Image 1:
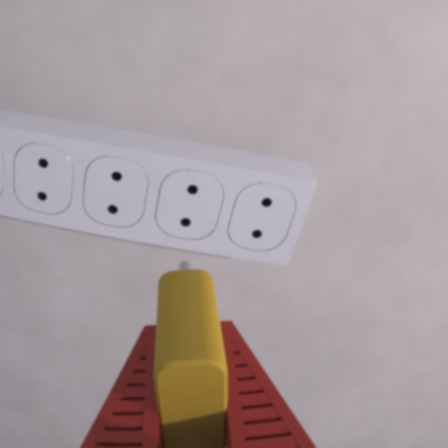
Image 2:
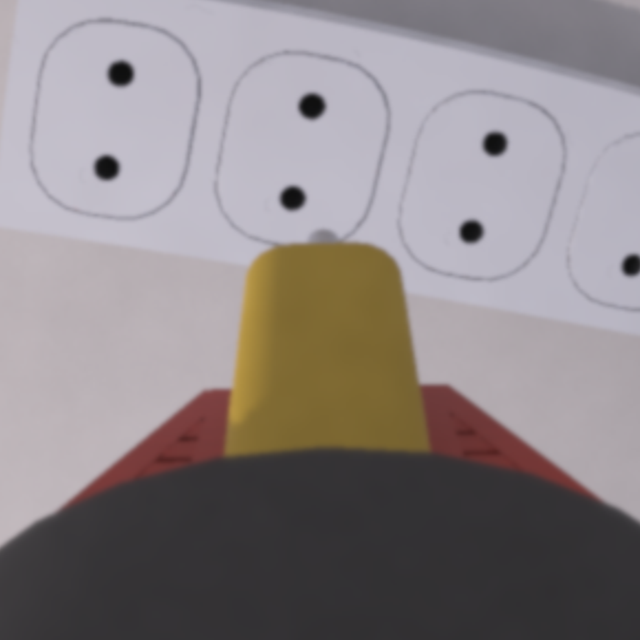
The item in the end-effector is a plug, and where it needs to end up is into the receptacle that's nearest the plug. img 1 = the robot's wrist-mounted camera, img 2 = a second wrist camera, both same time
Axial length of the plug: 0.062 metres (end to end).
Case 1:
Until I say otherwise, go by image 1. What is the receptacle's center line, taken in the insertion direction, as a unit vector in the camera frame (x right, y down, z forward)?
[0.07, -0.43, 0.90]
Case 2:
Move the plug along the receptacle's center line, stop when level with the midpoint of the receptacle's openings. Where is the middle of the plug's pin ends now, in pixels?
x=190, y=198
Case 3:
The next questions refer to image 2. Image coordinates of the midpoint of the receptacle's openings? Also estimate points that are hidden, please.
x=302, y=152
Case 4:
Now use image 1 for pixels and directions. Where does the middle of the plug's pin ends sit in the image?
x=186, y=288
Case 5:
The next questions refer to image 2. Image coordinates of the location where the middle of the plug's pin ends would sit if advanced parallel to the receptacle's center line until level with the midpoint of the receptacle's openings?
x=298, y=175
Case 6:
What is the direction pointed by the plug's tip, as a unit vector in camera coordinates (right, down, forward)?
[-0.02, -0.57, 0.82]
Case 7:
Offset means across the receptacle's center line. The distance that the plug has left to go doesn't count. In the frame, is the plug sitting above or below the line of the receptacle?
Below
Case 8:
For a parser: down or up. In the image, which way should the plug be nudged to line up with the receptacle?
up
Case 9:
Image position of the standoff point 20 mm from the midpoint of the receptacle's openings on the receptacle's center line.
x=308, y=179
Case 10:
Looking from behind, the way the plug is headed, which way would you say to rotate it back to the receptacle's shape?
Clockwise.
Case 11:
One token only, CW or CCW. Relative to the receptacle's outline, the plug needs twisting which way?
CW
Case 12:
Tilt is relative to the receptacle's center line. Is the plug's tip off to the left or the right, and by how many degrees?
The right, 4°
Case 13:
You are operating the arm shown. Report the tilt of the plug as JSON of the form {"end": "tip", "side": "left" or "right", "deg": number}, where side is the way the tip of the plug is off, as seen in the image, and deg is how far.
{"end": "tip", "side": "right", "deg": 4}
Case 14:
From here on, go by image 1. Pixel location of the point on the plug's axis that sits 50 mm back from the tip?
x=191, y=385
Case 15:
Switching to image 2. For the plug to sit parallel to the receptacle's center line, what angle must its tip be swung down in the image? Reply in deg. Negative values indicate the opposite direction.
+8
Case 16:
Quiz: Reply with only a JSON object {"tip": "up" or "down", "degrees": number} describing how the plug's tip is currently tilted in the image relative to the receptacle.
{"tip": "up", "degrees": 8}
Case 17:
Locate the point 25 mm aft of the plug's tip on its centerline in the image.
x=327, y=419
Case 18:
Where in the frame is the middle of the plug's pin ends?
x=324, y=306
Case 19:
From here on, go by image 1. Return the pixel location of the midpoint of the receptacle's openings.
x=189, y=206
